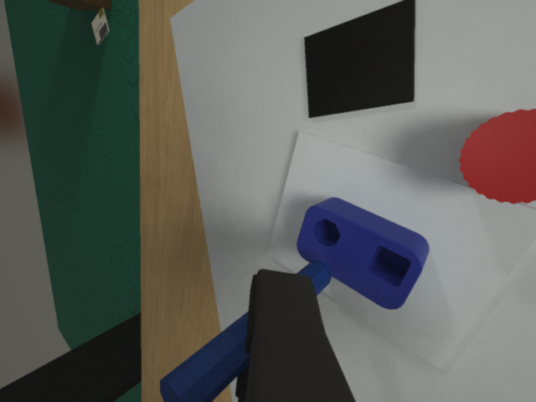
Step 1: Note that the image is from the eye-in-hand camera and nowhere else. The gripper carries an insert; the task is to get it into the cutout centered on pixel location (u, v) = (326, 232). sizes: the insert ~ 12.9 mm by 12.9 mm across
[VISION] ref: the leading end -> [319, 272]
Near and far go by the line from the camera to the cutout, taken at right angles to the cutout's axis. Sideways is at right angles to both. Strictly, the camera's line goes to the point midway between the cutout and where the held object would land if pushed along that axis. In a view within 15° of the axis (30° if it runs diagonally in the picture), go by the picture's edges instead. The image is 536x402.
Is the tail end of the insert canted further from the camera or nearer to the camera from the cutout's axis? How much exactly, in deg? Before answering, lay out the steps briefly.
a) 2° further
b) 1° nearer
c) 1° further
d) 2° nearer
Leading end at [319, 272]
50 mm back along its center line: [257, 328]
If it were straight, that would be at [259, 327]
The difference has a component of 2.3 px further from the camera
At about 1.62 px/mm, that's 2.3 / 1.62 = 1.4 mm
Its tail end leans asin(1.4 / 50) = 2° that way, so its leading end points nearer to the camera
So: a
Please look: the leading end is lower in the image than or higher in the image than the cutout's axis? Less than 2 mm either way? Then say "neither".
Lower
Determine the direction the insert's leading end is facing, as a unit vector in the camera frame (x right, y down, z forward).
[0.63, -0.21, 0.75]
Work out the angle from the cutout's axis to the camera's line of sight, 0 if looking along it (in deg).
32°
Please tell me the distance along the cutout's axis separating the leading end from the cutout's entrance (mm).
11.2 mm
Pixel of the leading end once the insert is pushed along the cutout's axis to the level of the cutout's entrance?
[329, 264]
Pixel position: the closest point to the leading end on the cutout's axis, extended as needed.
[316, 239]
